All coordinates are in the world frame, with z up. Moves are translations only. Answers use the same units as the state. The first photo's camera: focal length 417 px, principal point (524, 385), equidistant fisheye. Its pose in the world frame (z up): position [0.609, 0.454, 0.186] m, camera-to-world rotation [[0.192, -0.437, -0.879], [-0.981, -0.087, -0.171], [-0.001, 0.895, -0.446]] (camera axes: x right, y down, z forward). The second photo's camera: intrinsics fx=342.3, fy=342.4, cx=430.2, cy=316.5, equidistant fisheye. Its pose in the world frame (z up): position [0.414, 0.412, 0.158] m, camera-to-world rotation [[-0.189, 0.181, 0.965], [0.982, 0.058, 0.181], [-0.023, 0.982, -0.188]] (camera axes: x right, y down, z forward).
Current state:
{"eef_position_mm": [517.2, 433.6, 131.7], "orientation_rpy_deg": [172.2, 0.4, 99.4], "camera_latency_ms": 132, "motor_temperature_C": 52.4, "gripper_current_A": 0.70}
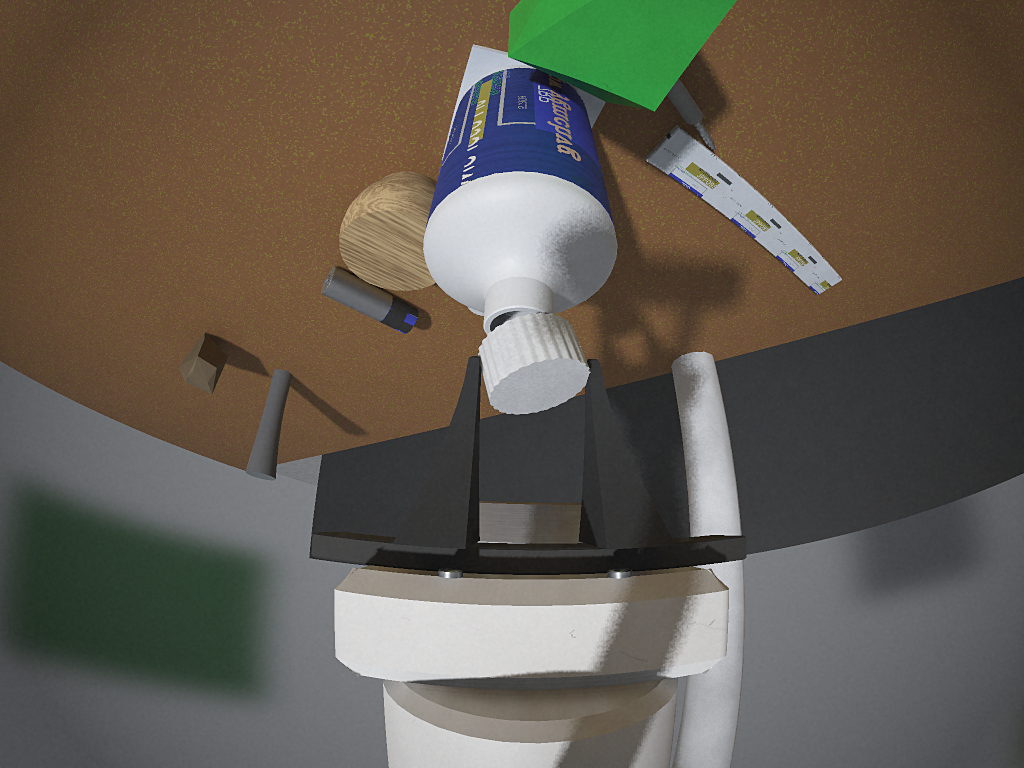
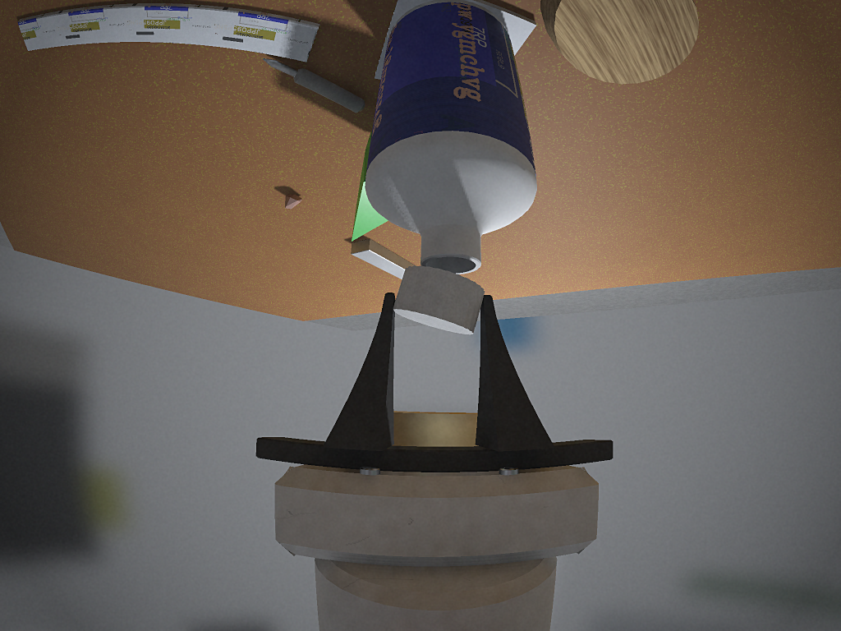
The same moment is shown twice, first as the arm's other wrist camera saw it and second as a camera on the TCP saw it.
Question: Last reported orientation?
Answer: [172.2, 0.4, 99.4]
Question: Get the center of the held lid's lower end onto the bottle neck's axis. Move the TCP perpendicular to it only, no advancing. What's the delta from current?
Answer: [-0.3, 1.9, 0.0]
